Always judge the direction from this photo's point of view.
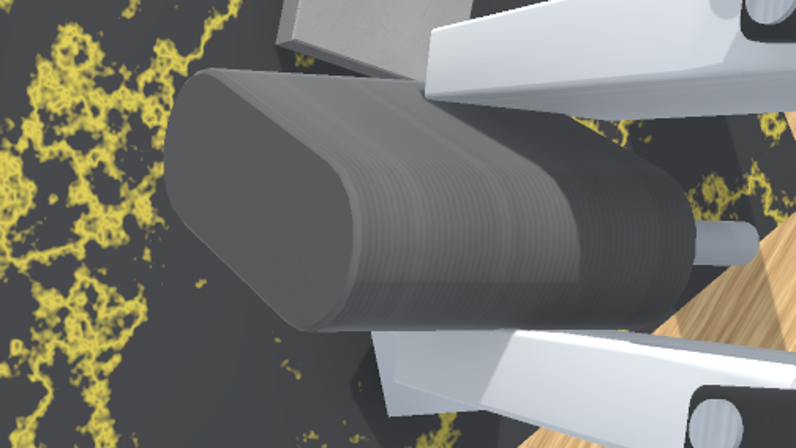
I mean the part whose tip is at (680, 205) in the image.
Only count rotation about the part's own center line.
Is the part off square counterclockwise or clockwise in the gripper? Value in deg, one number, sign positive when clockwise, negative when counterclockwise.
22
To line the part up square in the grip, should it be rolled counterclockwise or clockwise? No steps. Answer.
counterclockwise
